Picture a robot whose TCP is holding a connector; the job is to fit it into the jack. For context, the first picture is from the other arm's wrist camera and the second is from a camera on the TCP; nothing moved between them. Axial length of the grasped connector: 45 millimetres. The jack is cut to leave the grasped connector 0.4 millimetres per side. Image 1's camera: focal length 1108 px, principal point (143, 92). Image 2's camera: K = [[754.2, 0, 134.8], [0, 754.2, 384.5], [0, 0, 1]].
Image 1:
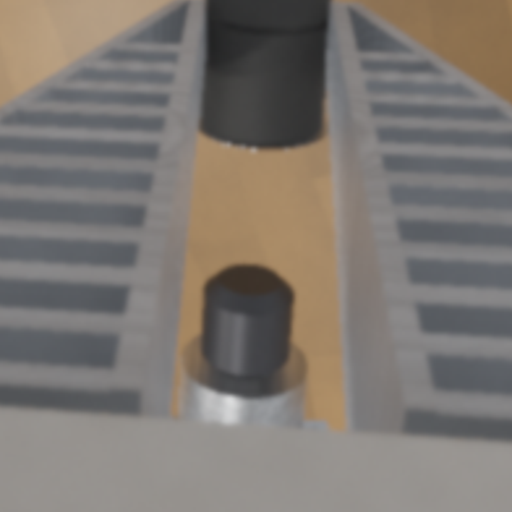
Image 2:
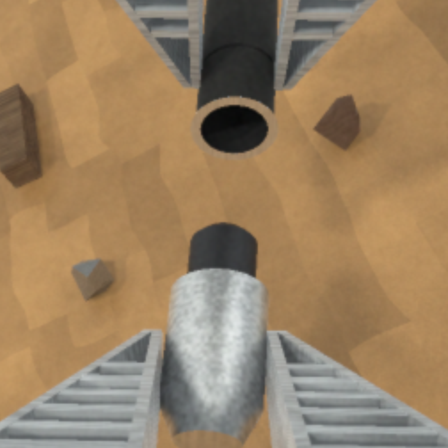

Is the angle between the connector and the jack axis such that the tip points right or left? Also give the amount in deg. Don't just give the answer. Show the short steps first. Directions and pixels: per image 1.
Tip at (249, 279)
20 mm back along its center line: (242, 394)
If it were straight, that would be at (244, 394)
The difference has a component of 2.0 px left
At about 6.6 px/mm, that's 2.0 / 6.6 = 0.3 mm
Its back end leans asin(0.3 / 20) = 1° that way, so its tip points right
=> right, 1°

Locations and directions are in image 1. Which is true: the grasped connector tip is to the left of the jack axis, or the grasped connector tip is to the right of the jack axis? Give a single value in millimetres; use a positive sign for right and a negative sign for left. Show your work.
Tip at (249, 279), jack at (261, 122)
Gap along the axis ≈ 25.6 mm
Pushed straight in, it lands at (257, 115)
Its miss has a component of 4.6 px left
Scale that way ≈ 7.35 px/mm
Offset = 4.6 / 7.35 = 0.6 mm
=> -0.6

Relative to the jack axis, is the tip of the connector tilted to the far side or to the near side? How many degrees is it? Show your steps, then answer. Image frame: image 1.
Tip at (249, 279)
20 mm back along its center line: (242, 394)
If it were straight, that would be at (244, 394)
The difference has a component of 0.4 px to the near side
At about 3.95 px/mm, that's 0.4 / 3.95 = 0.1 mm
Its back end leans asin(0.1 / 20) = 0° that way
=> 0°

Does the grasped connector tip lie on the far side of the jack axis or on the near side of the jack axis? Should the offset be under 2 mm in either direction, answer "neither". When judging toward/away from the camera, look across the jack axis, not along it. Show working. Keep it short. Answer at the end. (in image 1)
Image 1: tip at (249, 279), jack at (261, 122)
Image 2: tip at (224, 236), jack at (234, 130)
Let g be the gap along the axis, d the offset away from image 1's camera, and s the offset to the right in image 1
s ≈ -0.6 mm
In image 1 it looks 22.9 mm out along the axis: 0.93 g - 0.37 d = 22.9
In image 2 it looks 20.4 mm out along the axis: 0.73 g + 0.68 d - 0.01 s = 20.4
Solving: g = 25.6 mm, d = 2.5 mm
=> far side
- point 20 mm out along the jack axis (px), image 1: (255, 253)
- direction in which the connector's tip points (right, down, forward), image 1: [0.02, -0.94, -0.35]
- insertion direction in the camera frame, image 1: [0.01, -0.94, -0.35]
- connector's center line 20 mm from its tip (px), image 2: (217, 323)
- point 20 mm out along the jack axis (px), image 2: (229, 206)
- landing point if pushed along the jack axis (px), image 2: (230, 138)

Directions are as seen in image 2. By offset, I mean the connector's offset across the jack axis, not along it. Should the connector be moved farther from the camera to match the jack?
No

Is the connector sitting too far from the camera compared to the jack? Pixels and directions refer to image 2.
Yes
